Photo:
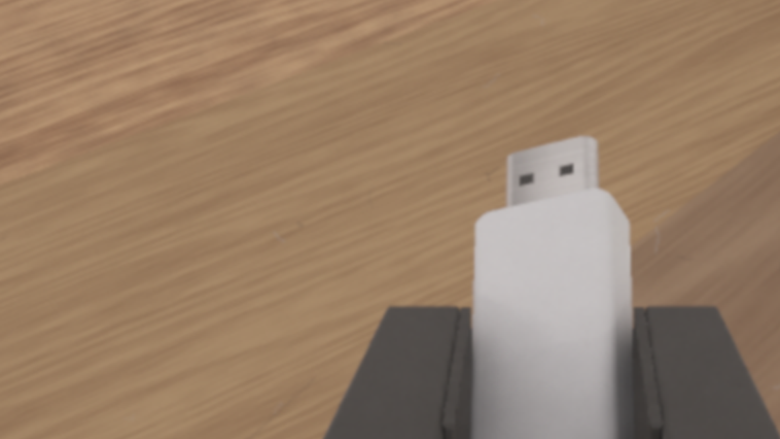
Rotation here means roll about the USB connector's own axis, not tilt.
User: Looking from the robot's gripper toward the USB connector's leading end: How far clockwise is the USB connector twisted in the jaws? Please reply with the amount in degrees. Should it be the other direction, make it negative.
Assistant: -22
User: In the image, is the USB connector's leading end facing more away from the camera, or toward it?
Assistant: Away
